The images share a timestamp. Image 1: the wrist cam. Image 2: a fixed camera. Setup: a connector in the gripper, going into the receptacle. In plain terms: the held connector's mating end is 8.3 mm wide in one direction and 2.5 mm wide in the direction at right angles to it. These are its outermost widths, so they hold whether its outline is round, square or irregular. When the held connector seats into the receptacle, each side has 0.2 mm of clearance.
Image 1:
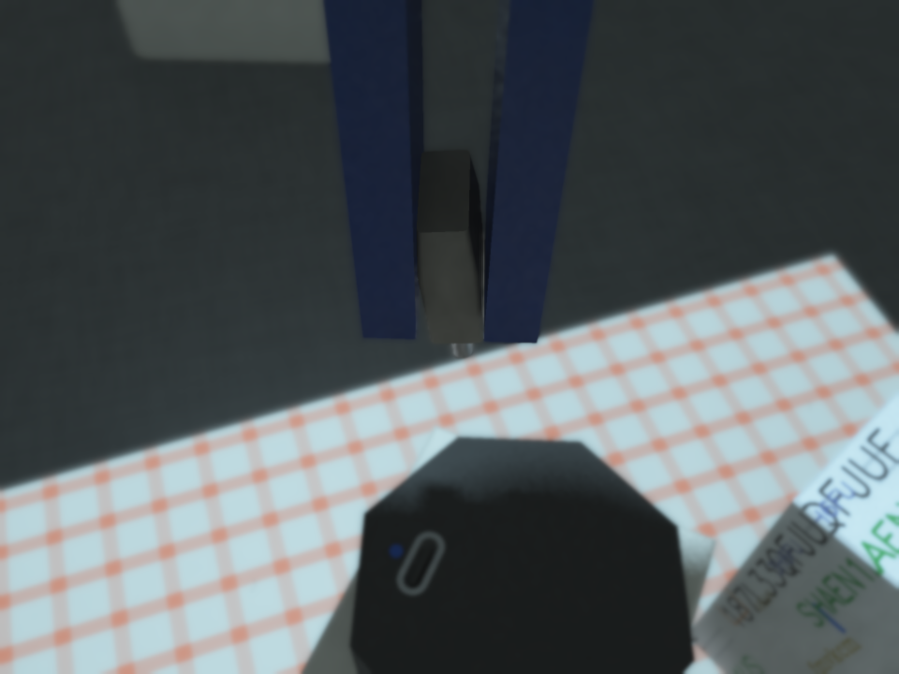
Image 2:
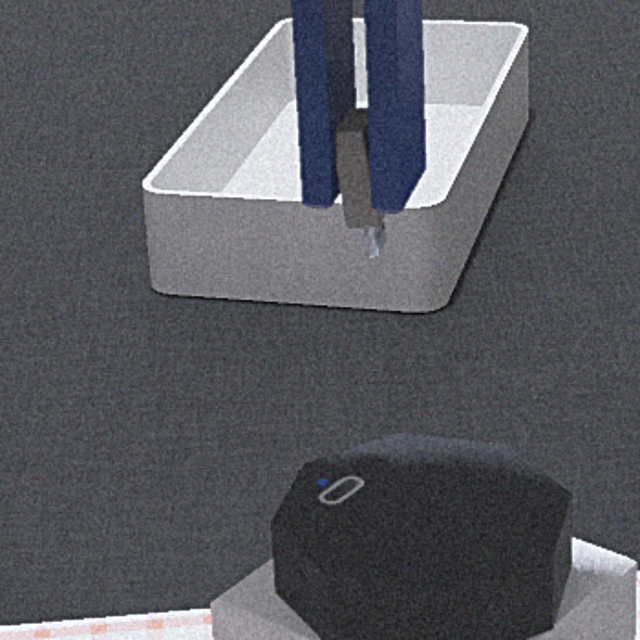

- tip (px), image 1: (463, 331)
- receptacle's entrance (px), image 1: (421, 562)
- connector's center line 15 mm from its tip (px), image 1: (453, 254)
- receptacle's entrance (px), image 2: (341, 490)
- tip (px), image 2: (376, 247)
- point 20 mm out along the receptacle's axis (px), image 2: (336, 394)
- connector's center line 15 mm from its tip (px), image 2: (364, 171)
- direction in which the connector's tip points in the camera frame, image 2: [0.19, 0.90, 0.40]
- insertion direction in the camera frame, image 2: [0.08, 0.92, 0.39]
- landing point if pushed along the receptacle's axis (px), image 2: (385, 458)
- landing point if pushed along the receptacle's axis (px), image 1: (456, 489)
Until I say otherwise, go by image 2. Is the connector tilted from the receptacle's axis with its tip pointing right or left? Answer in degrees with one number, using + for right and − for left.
6.3
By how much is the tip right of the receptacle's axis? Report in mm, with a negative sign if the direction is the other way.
8
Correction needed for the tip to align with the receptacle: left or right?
left
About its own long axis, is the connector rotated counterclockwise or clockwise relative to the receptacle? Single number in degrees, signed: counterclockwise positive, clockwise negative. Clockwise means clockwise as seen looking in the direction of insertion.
22.9
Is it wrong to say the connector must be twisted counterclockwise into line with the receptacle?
Yes
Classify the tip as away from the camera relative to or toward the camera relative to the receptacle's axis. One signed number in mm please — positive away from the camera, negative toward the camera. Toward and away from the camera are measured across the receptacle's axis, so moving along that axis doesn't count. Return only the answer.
11
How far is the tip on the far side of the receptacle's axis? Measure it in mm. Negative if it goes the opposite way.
11
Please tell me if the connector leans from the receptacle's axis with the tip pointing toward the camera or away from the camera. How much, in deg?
1.7 degrees away
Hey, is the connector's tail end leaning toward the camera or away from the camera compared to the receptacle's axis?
toward
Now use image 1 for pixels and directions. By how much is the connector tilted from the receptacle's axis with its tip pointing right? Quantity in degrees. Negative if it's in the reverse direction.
5.7
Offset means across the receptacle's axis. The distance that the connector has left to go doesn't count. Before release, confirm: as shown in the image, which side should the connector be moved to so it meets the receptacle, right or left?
Left
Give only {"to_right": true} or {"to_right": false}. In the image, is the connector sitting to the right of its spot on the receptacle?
{"to_right": true}
